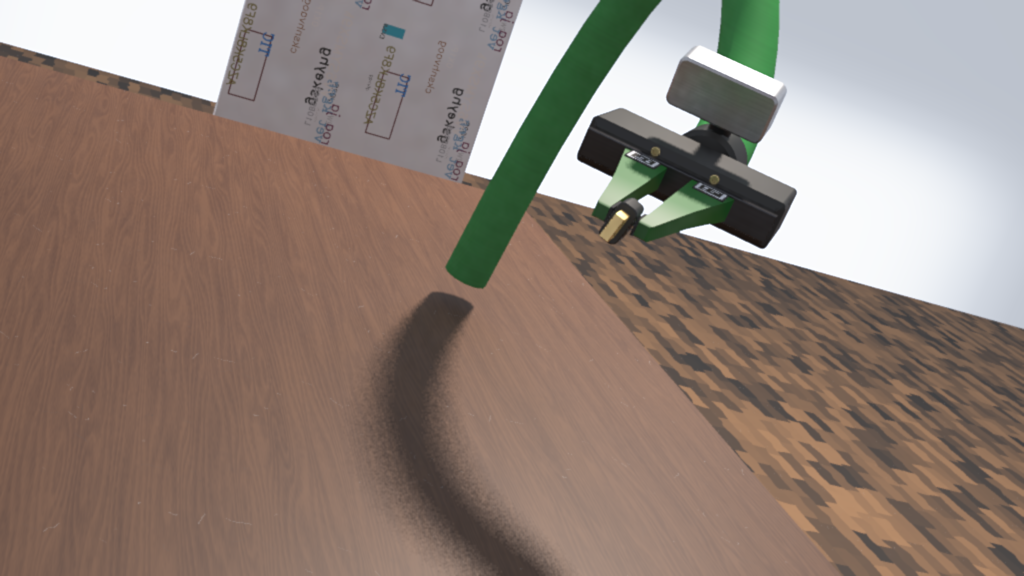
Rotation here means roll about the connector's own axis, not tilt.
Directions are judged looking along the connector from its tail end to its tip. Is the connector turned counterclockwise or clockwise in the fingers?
counterclockwise
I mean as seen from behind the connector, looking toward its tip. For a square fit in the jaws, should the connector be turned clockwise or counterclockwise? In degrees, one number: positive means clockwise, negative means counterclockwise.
13
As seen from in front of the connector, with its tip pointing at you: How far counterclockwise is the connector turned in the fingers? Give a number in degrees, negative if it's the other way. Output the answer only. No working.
-13
